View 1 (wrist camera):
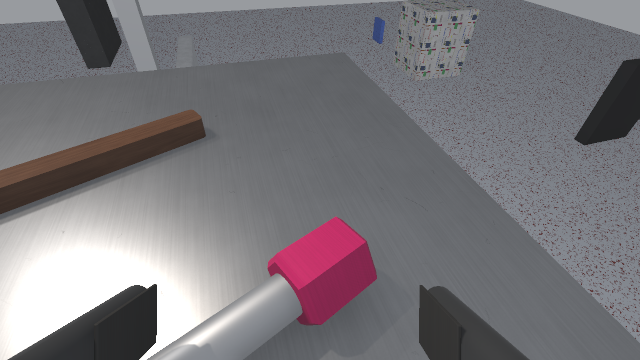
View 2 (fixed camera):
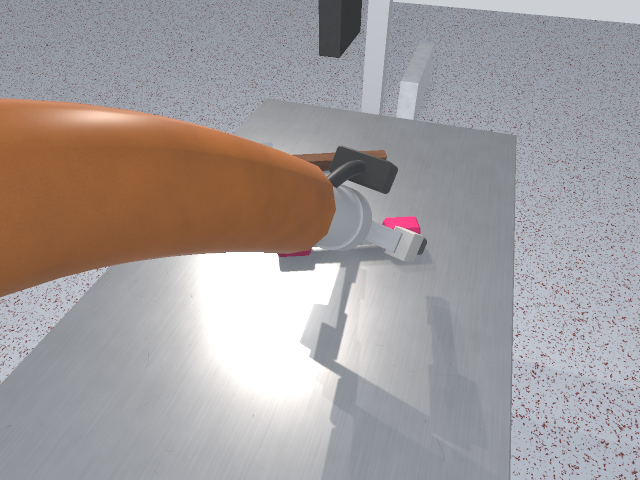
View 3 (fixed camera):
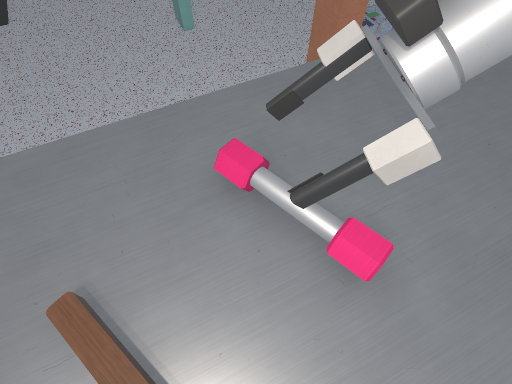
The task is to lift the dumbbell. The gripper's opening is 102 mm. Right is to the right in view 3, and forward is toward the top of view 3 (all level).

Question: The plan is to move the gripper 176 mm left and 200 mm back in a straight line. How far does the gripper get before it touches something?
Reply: All the way
